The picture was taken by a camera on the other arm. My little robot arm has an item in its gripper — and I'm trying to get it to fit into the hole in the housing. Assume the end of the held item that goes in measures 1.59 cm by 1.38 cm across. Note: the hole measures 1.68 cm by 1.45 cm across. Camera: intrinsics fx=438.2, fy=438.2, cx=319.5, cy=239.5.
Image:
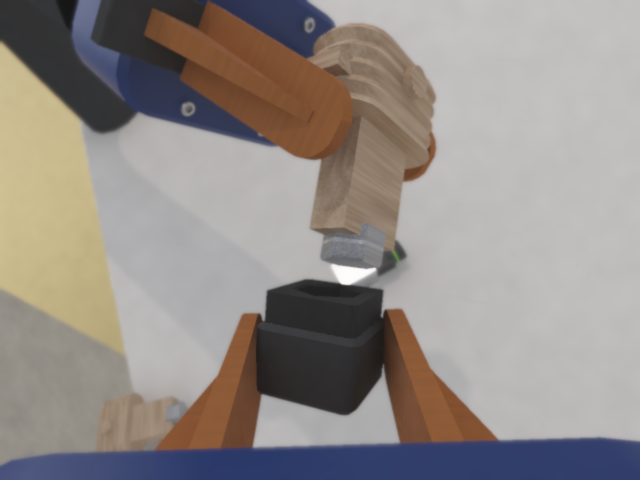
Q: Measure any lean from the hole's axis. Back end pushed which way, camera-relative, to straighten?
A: Toward the camera.
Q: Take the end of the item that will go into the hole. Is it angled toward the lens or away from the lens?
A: Toward the lens
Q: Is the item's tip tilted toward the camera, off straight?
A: Yes.
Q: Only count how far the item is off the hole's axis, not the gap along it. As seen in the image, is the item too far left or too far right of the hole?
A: Too far right
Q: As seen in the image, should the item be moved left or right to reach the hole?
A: Left
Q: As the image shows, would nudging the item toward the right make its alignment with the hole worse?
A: Yes
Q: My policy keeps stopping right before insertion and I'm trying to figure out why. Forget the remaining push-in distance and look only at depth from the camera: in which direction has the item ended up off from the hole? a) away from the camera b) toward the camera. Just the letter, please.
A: a
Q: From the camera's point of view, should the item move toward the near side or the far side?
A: Toward the near side.
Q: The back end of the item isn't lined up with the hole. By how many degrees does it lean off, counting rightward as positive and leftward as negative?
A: +4°
